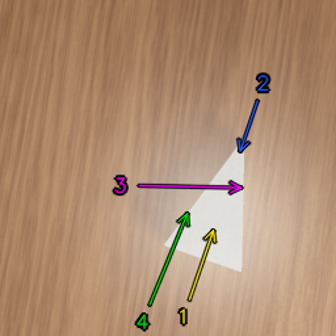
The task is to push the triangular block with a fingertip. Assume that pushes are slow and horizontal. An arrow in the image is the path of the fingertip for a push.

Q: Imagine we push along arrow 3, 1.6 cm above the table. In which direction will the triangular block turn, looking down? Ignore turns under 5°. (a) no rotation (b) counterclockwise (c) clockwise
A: c
